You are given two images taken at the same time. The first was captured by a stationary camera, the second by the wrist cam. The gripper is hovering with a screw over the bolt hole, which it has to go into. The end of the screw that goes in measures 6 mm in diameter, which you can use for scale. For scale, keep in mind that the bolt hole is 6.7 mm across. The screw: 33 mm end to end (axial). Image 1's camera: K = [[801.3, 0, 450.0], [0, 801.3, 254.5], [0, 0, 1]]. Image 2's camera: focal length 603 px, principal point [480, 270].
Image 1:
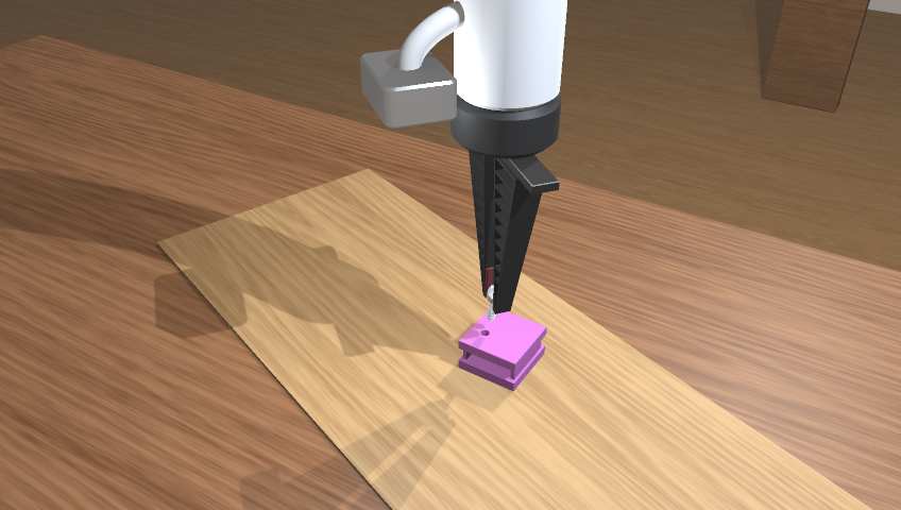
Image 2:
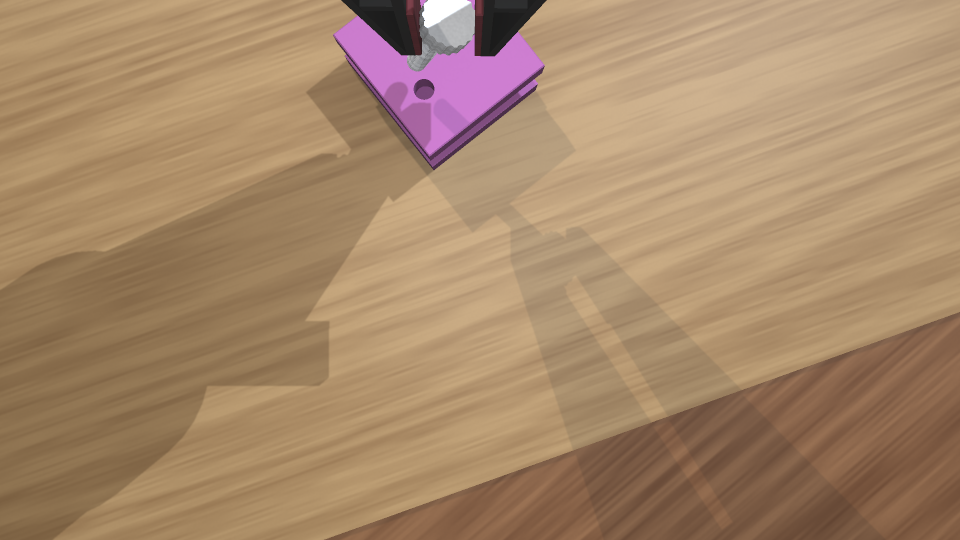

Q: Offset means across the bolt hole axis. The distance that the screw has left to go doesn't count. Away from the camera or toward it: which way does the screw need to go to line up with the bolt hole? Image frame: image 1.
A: toward
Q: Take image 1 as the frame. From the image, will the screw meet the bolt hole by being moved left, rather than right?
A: Yes
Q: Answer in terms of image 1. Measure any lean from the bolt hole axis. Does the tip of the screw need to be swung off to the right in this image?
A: Yes.
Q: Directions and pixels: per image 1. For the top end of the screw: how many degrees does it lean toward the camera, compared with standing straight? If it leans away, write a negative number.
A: +18°
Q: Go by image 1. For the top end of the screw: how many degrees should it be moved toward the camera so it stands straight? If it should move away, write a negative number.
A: -18°
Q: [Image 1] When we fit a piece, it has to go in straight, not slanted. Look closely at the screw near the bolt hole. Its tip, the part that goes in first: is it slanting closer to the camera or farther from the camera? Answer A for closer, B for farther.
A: B
